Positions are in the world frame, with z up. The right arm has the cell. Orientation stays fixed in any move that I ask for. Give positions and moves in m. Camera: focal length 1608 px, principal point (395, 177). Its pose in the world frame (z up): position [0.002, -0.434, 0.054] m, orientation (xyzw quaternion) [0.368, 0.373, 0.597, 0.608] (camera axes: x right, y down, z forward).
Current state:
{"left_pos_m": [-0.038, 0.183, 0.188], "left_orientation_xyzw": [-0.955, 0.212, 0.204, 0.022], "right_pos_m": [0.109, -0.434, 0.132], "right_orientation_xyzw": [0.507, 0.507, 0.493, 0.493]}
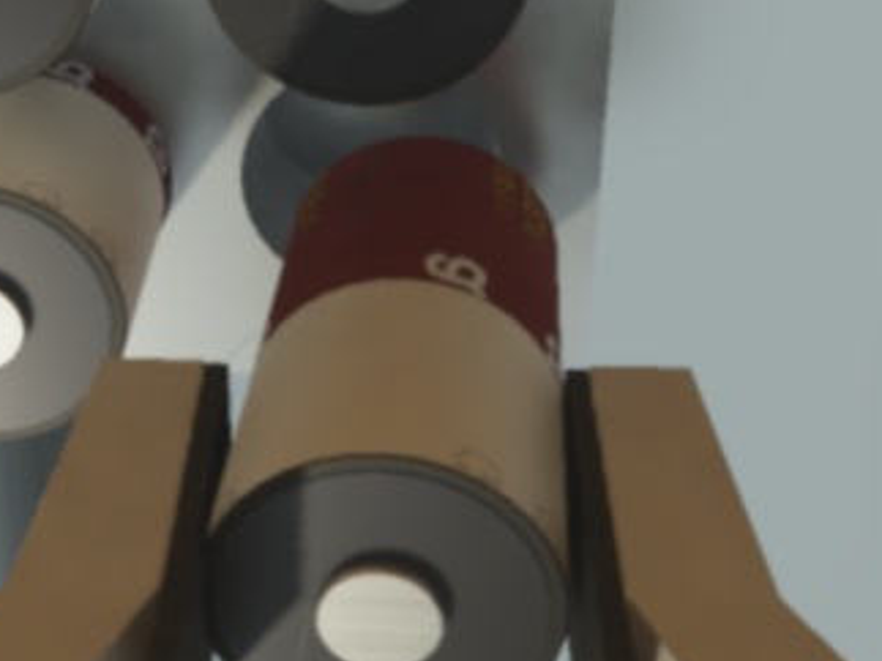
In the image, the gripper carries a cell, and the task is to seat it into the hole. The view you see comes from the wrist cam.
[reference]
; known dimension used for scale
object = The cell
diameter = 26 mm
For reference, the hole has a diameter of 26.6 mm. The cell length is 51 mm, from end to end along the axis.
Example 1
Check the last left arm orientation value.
[-0.955, 0.212, 0.204, 0.022]

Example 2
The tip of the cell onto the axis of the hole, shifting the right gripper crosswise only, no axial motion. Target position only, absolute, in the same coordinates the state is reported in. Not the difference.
[0.109, -0.439, 0.129]
